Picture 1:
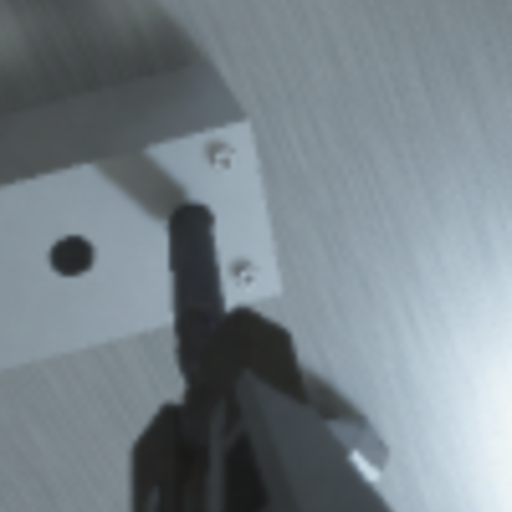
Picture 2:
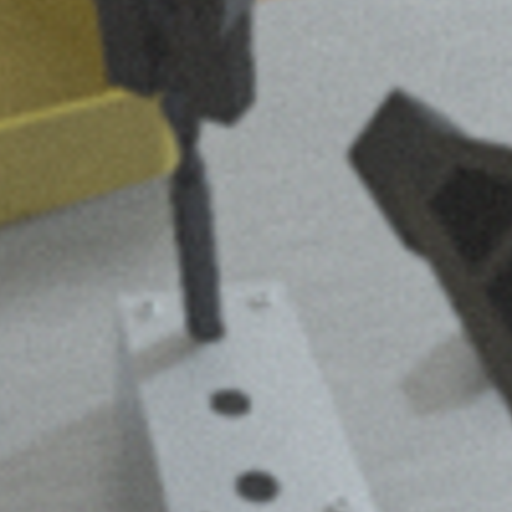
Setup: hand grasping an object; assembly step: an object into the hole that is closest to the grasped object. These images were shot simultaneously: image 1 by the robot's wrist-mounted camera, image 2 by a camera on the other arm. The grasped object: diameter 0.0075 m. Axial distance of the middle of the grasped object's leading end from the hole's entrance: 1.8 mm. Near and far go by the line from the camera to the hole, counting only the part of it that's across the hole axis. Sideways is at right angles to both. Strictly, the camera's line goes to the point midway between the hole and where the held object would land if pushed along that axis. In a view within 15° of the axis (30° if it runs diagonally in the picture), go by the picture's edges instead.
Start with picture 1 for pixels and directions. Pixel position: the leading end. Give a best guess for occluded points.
(189, 225)
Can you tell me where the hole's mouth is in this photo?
(192, 223)
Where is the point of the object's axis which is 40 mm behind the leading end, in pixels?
(201, 331)
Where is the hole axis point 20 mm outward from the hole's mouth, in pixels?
(218, 283)
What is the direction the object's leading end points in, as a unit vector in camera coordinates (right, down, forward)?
[0.02, -0.34, 0.94]
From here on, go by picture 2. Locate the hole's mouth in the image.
(207, 329)
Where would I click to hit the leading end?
(204, 324)
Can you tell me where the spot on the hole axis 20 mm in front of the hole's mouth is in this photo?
(212, 246)
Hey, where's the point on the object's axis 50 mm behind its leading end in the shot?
(183, 128)
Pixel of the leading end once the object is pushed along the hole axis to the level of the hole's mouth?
(204, 332)
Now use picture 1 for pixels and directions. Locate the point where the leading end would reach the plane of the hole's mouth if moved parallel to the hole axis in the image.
(187, 220)
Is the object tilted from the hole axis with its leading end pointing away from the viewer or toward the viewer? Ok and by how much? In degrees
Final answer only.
Away, 9.9°
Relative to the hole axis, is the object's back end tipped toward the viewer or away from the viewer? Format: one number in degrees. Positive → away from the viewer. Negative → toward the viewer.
-9.9
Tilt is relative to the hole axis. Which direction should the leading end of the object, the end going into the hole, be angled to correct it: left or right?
left
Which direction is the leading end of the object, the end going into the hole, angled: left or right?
right
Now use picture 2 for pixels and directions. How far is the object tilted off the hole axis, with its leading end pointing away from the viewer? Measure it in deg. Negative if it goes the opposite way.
9.6
